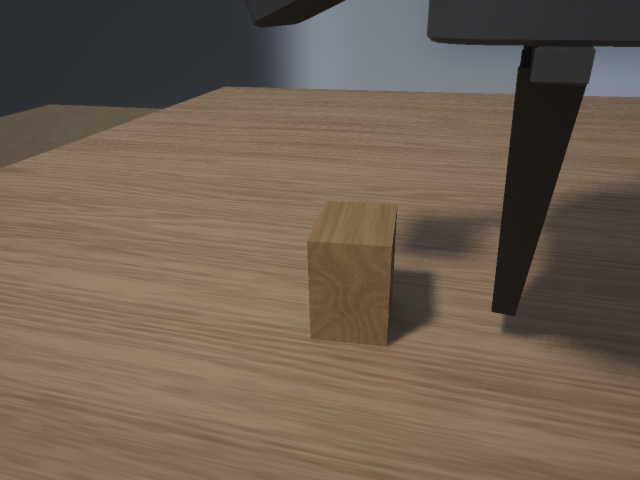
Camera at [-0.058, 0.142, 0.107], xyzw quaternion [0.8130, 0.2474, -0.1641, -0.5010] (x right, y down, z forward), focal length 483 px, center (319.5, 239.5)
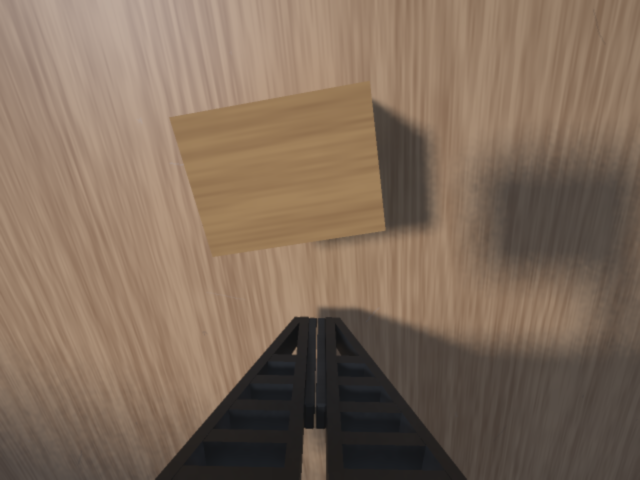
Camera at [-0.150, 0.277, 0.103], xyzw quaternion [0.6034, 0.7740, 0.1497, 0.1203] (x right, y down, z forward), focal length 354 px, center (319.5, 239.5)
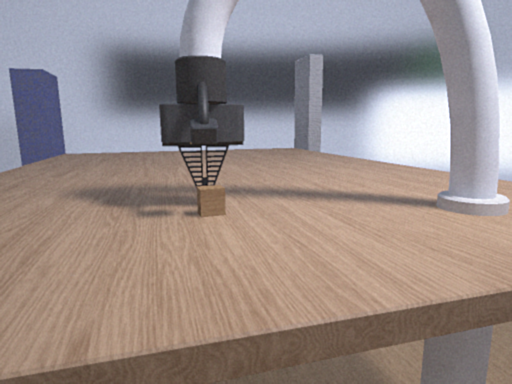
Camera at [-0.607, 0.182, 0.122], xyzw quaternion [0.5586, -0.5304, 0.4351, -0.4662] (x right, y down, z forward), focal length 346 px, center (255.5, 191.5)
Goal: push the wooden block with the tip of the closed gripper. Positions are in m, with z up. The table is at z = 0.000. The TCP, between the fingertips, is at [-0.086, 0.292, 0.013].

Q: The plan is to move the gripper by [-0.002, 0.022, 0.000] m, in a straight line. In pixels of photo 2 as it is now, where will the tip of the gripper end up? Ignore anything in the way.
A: [389, 336]

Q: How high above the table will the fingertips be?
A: 0.013 m

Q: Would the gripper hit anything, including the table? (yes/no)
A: no

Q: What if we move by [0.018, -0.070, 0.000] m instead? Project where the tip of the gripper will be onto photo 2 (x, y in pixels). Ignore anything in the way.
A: [80, 328]

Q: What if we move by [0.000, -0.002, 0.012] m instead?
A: [309, 351]

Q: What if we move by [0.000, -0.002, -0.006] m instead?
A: [310, 313]
